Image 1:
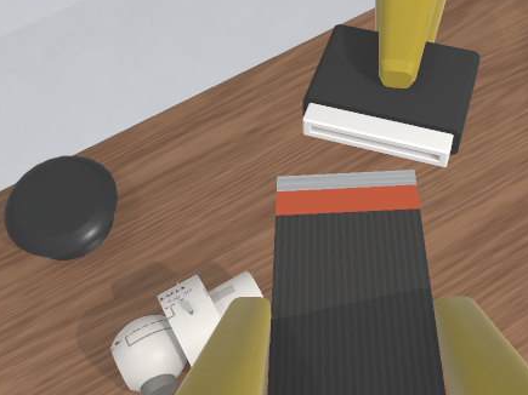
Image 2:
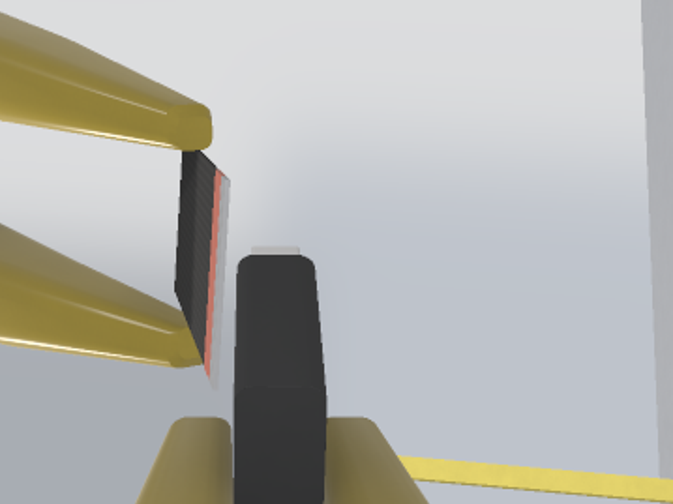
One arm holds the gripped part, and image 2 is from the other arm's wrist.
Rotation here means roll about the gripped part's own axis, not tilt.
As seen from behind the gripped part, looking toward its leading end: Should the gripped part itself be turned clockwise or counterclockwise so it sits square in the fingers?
Clockwise
